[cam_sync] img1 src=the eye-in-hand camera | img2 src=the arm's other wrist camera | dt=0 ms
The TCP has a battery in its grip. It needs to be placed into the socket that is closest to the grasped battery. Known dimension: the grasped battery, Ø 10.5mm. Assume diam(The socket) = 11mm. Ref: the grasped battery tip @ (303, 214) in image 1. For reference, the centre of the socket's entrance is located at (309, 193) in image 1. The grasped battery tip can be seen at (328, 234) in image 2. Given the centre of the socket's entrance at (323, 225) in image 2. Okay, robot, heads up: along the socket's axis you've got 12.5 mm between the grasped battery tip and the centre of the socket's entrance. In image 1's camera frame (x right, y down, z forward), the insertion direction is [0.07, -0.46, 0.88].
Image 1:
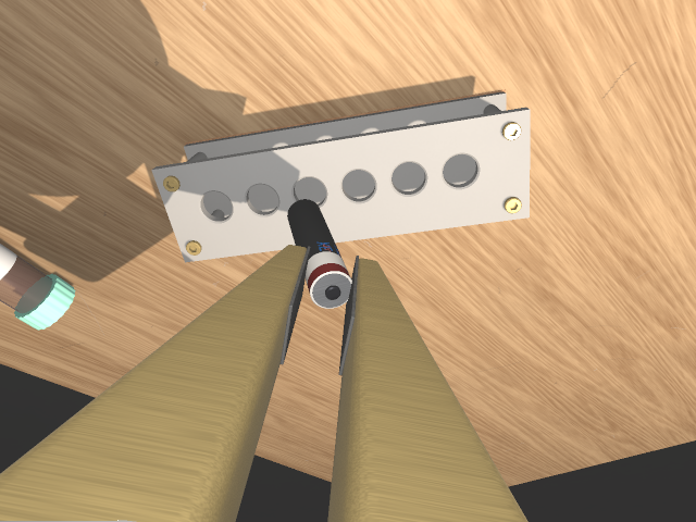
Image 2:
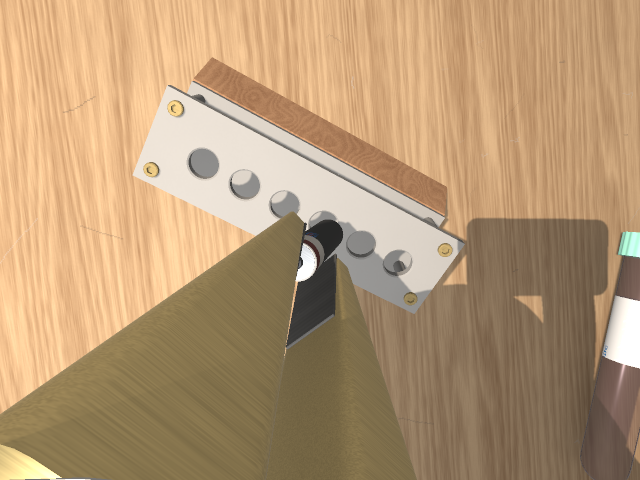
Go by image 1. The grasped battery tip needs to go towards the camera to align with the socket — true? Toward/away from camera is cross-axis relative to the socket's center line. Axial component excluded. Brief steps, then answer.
Image 1: tip at (303, 214), socket at (309, 193)
Image 2: tip at (328, 234), socket at (323, 225)
Let g be the gap along the axis, d the offset away from image 1's camera, and s the offset to the right in image 1
s ≈ 0.5 mm
In image 1 it looks 6.6 mm out along the axis: 0.36 g + 0.93 d = 6.6
In image 2 it looks 2.9 mm out along the axis: 0.35 g - 0.49 d - 0.8 s = 2.9
Solving: g = 12.6 mm, d = 2.2 mm
Answer: yes
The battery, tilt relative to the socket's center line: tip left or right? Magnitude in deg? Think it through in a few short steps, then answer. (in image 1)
Tip at (303, 214)
30 mm back along its center line: (321, 261)
If it were straight, that would be at (288, 258)
The difference has a component of 32.2 px right
At about 3.88 px/mm, that's 32.2 / 3.88 = 8.3 mm
Its rear end leans asin(8.3 / 30) = 16° that way, so its tip points left
Answer: 16° left
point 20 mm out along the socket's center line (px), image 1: (301, 216)
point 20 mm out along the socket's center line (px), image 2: (323, 246)
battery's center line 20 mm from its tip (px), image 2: (316, 244)
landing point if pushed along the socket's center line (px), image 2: (328, 221)
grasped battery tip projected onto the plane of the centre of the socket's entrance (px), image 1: (308, 200)
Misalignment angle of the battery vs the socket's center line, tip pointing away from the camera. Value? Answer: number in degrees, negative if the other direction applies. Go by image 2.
12
